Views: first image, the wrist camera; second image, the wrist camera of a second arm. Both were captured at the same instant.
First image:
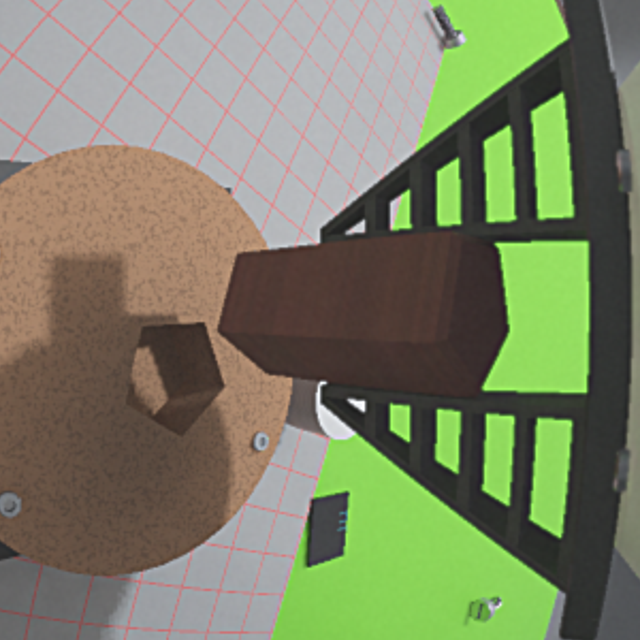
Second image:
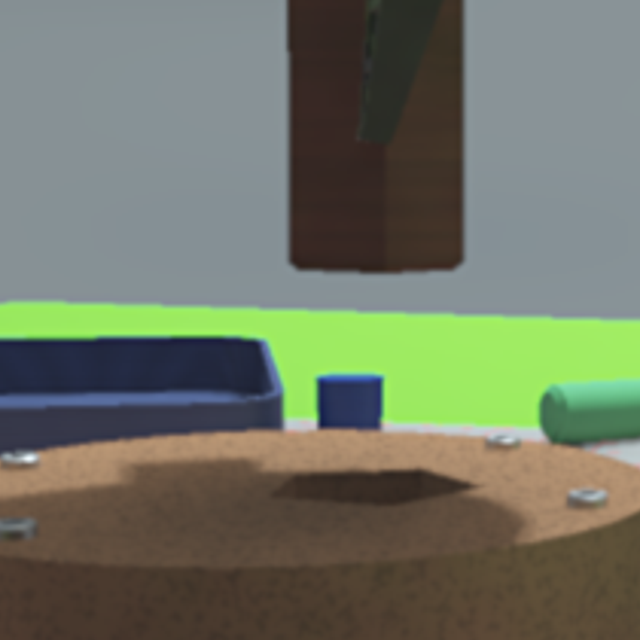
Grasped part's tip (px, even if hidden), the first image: (262, 309)
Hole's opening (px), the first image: (177, 375)
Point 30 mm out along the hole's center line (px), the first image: (256, 390)
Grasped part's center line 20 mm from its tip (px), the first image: (337, 309)
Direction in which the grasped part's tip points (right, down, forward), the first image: [-0.80, 0.00, 0.60]
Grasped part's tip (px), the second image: (374, 269)
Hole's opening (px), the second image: (372, 485)
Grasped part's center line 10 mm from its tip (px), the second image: (373, 201)
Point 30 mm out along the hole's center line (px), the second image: (372, 273)
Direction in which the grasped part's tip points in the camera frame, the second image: [-0.02, 1.00, 0.09]
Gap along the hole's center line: 29.6 mm
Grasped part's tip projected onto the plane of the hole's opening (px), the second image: (374, 466)
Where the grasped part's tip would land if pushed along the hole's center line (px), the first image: (183, 308)
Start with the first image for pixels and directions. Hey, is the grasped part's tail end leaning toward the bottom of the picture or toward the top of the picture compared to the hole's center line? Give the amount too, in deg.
0.0°
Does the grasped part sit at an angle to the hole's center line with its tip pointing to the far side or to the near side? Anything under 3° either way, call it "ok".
ok
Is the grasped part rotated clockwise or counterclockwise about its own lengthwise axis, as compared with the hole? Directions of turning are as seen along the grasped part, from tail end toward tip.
Clockwise
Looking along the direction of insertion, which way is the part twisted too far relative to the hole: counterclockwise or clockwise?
clockwise
